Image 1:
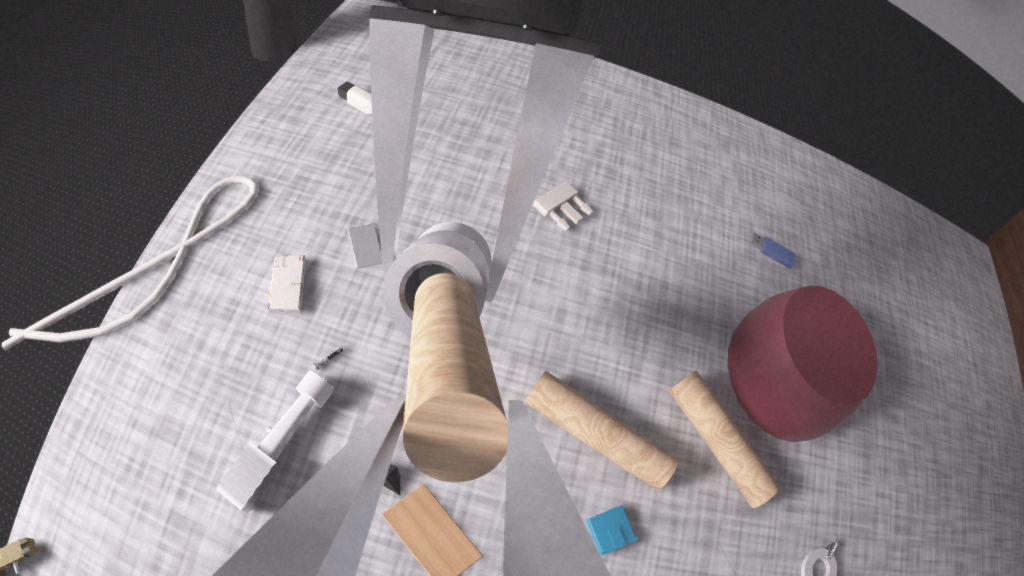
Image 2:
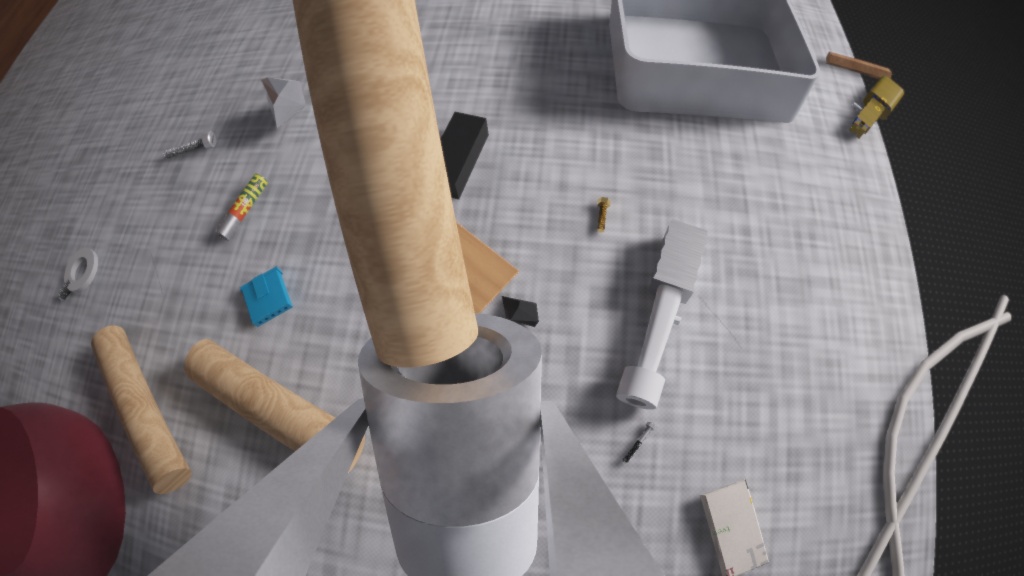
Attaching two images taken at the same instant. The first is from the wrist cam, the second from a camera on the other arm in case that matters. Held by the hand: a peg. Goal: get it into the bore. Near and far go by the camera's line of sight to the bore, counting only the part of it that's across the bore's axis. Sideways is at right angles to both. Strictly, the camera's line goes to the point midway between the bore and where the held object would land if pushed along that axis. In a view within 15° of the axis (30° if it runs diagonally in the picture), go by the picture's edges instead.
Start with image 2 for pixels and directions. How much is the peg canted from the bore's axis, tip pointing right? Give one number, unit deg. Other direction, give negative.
9

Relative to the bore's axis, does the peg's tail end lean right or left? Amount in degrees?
9° left

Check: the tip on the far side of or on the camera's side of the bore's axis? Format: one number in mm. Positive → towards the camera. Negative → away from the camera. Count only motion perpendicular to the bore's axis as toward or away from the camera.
-2.5

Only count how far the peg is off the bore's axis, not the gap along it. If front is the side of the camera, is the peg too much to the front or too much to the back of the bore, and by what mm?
Too much to the back, 2.5 mm.

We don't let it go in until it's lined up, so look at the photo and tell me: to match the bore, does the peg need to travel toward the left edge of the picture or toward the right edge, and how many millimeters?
Toward the right edge, 5.0 mm

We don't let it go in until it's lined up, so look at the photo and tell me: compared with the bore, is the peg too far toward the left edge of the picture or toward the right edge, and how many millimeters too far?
Toward the left edge, 5.0 mm

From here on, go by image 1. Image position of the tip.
(444, 302)

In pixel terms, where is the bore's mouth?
(433, 294)

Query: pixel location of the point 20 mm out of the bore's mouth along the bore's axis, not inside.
(425, 309)

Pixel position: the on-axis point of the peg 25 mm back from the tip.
(446, 323)

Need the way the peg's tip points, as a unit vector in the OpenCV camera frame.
[-0.15, -0.28, 0.95]

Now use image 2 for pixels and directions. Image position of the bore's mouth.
(449, 350)

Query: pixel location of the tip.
(426, 339)

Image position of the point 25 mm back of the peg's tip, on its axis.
(401, 237)

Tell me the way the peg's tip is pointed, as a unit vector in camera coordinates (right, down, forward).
[0.16, 0.91, 0.38]

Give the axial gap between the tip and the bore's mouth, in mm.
2.0

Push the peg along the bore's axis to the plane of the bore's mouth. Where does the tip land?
(427, 347)

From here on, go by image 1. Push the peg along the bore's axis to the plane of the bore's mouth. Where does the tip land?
(445, 301)

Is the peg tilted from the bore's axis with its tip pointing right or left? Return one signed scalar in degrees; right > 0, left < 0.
-8
